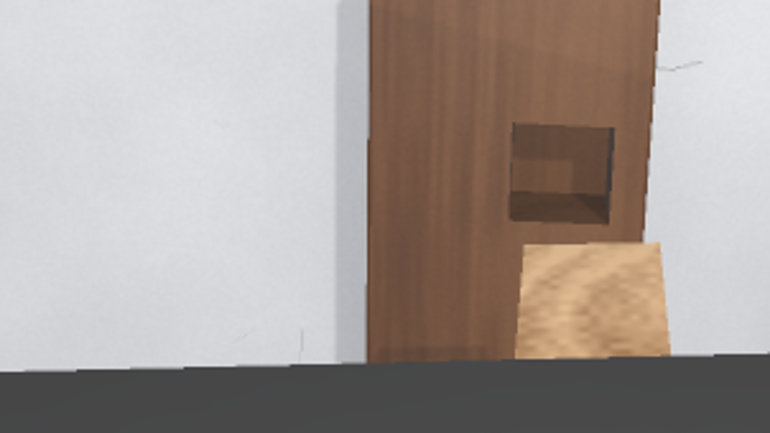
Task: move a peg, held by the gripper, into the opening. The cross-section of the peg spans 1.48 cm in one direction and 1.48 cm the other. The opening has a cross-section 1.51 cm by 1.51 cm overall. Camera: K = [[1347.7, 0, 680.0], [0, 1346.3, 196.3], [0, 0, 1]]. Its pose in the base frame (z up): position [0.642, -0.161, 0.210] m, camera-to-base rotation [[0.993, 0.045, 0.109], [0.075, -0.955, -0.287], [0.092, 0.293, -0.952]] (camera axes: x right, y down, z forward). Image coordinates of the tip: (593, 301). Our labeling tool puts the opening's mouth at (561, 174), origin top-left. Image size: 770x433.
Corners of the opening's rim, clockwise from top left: (512, 122), (615, 128), (609, 225), (508, 220)
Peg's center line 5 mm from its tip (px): (593, 325)
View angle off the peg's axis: 31.9 degrees
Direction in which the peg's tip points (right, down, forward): [-0.06, -0.46, 0.89]
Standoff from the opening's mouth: 51.2 mm
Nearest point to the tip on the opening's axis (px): (564, 301)
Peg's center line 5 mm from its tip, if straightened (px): (594, 318)
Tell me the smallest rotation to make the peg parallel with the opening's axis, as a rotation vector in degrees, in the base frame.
[-11, 1, 0]
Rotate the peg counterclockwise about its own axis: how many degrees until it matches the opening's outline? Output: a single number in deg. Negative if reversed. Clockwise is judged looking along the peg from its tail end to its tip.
-4.4
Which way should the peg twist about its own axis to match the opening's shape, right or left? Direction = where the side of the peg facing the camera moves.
Right
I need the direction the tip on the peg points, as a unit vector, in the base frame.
[0.02, 0.18, -0.98]
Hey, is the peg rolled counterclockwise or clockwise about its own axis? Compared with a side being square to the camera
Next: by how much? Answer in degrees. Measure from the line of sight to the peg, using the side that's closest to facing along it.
Counterclockwise, 0.6 degrees
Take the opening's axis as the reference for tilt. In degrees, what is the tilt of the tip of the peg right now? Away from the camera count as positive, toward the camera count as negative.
-10.4°
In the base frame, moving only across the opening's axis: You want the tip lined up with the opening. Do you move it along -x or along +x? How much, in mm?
-x, 3.2 mm
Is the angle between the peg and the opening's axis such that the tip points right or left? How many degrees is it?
Right, 1.9 degrees
